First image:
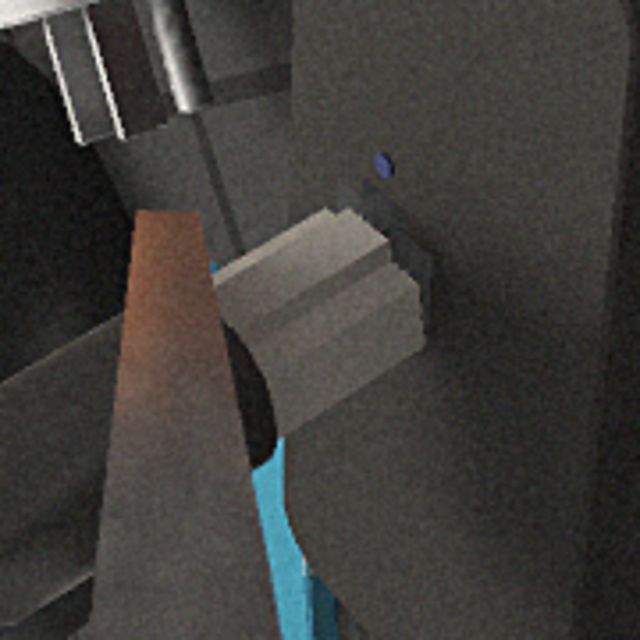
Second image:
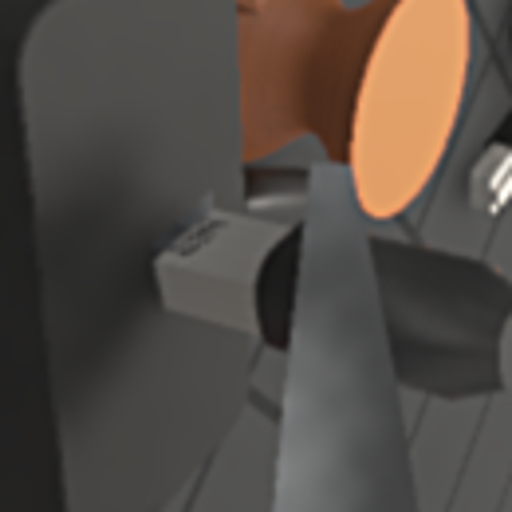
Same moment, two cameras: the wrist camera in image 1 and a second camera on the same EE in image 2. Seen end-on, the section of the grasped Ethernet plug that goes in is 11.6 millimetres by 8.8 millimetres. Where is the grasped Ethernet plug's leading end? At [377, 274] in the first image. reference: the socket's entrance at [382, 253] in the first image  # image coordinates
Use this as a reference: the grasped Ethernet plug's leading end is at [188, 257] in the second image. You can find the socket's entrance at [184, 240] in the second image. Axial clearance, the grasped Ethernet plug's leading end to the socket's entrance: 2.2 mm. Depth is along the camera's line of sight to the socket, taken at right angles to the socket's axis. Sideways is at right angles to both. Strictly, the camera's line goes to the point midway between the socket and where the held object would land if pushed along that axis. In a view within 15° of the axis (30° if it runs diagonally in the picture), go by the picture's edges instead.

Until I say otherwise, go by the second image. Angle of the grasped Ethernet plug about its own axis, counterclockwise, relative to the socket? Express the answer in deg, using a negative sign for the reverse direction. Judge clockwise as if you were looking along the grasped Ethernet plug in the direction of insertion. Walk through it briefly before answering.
Across its tip, its midline runs from [181, 226] to [194, 288]
Matched to the socket, that would run from [181, 226] to [194, 288]
So it's rolled about 0°
Final answer: 0
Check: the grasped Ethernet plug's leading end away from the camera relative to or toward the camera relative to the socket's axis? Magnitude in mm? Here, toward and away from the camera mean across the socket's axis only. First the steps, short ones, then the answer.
The second image: tip at [188, 257], socket at [184, 240]
The first image: tip at [377, 274], socket at [382, 253]
Let g be the gap along the axis, d the offset away from the second image's camera, and s the offset downward in the second image
s ≈ 1.7 mm
In the second image it looks 1.2 mm out along the axis: 0.87 g + 0.49 d = 1.2
In the first image it looks 1.4 mm across the axis (down is positive): -1.0 d - 0.02 s = 1.4
Solving: g = 2.2 mm, d = -1.4 mm
Final answer: toward, 1.4 mm
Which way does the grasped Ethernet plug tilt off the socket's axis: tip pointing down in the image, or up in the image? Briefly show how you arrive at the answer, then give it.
Tip at [188, 257]
30 mm back along its center line: [400, 312]
If it were straight, that would be at [406, 344]
The difference has a component of 27.9 px up in the image
At about 9.41 px/mm, that's 27.9 / 9.41 = 3.0 mm
Its tail end leans asin(3.0 / 30) = 6° that way, so its tip points down in the image
Final answer: down
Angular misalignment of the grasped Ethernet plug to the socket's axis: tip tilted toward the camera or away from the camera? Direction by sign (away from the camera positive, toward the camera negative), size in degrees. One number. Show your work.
If it were straight, the grasped Ethernet plug would be seen about 61° from end-on
It's seen about 53° from end-on
Its tail end leans 61 - 53 = 8° toward the camera, so its tip points away from the camera
Final answer: 8
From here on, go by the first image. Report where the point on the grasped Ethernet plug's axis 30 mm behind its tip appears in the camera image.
[58, 469]
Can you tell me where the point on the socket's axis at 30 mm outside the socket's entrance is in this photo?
[58, 387]
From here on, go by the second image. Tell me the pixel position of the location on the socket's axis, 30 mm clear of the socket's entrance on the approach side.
[398, 324]
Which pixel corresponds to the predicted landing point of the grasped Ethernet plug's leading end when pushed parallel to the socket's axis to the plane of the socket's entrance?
[174, 251]
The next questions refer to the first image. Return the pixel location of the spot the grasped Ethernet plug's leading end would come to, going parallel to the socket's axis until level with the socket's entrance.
[398, 265]
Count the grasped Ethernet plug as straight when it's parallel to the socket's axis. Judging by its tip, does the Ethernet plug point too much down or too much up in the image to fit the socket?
up
